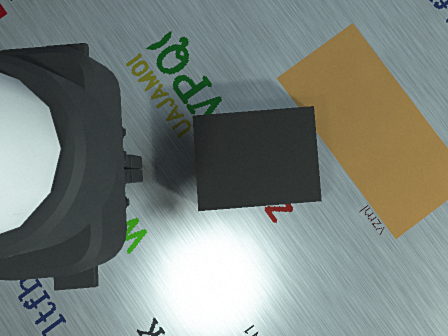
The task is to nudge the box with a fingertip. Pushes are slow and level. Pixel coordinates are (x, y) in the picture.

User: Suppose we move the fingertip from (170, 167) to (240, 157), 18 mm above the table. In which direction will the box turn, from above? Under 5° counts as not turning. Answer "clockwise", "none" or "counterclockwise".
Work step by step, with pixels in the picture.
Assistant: In the picture, it goes mostly right.
The center of mass is at (258, 159).
The push's line passes through the center of mass.
Pushing right, through the center of mass, slides it with almost no turn.
Answer: none
